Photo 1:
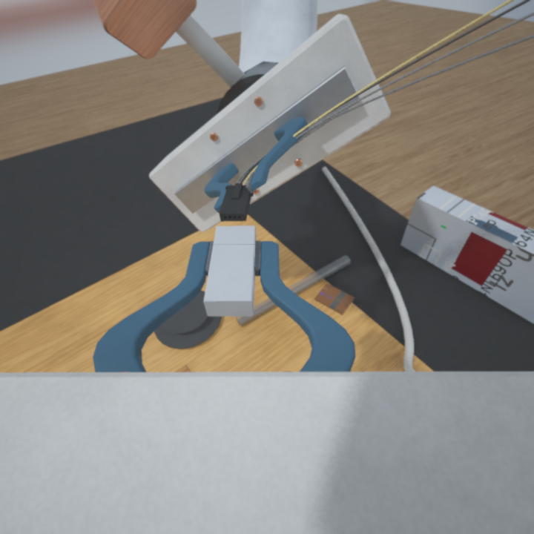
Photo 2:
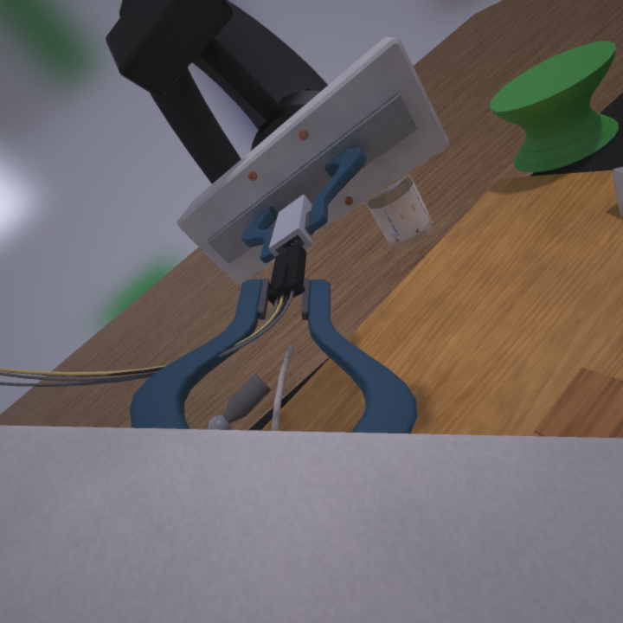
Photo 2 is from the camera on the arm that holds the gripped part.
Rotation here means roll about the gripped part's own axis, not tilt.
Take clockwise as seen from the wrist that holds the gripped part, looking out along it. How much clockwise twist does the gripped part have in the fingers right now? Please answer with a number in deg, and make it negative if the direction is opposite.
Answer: -32

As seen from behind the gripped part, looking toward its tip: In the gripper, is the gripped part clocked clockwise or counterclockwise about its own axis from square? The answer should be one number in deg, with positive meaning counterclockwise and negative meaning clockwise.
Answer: 32

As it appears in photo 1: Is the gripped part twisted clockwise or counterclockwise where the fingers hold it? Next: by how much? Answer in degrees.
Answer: clockwise, 32°

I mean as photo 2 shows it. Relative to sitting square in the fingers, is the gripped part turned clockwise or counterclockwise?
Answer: counterclockwise
